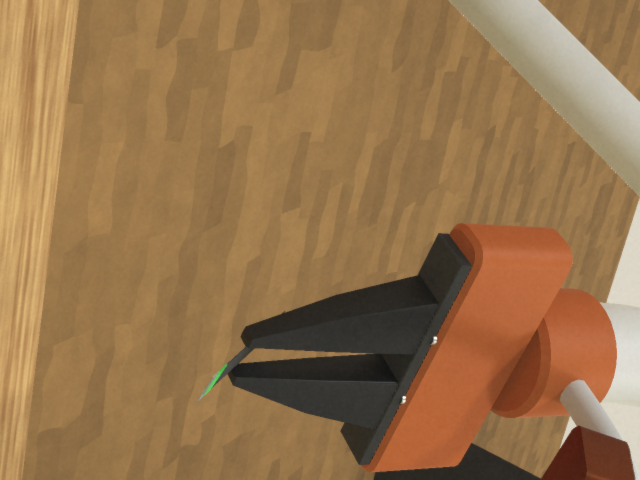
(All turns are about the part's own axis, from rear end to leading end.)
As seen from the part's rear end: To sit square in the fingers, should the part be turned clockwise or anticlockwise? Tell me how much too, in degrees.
10° clockwise

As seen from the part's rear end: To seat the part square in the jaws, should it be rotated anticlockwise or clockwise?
clockwise

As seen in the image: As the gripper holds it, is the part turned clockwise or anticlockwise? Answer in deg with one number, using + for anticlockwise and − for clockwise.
-10
